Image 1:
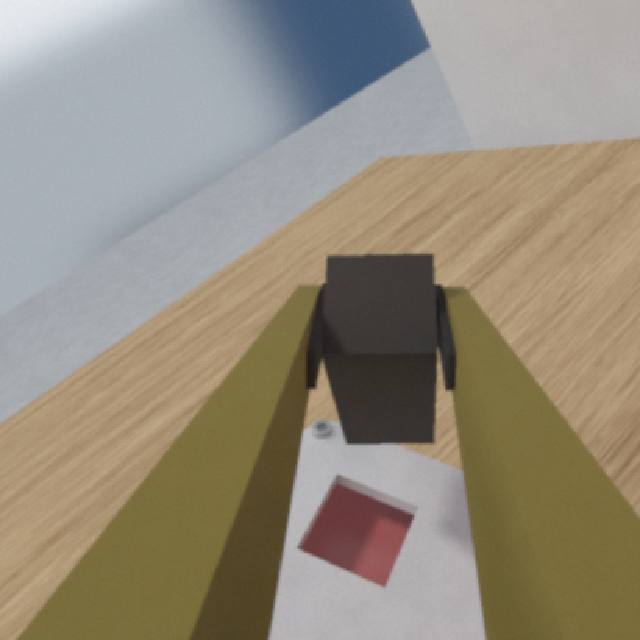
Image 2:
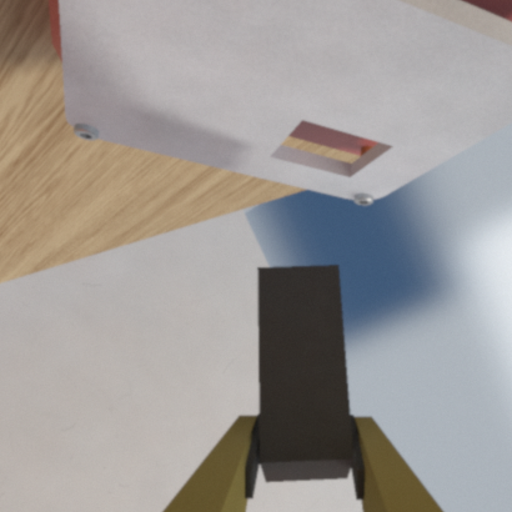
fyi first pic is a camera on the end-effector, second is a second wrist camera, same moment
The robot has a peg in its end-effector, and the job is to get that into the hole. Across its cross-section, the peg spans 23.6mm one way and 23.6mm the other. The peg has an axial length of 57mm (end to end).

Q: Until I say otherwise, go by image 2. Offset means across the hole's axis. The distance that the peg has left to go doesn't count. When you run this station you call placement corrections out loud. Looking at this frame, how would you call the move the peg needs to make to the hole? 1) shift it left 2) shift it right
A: 2
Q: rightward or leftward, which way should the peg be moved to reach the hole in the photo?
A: rightward
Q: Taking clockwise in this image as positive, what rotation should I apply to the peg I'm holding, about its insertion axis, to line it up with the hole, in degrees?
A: +22°
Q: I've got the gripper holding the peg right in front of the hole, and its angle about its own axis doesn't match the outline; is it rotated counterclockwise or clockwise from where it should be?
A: It's rotated 22° counterclockwise from where it should be.
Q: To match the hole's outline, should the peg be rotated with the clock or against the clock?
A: with
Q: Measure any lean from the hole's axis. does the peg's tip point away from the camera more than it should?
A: yes
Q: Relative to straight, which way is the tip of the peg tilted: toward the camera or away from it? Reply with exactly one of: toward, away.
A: away
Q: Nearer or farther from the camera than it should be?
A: farther
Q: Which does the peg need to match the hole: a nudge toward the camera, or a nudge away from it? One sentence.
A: It needs a nudge toward the camera.
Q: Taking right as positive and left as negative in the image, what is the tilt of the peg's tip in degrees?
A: -7°
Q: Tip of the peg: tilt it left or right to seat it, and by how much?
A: Right by 7°
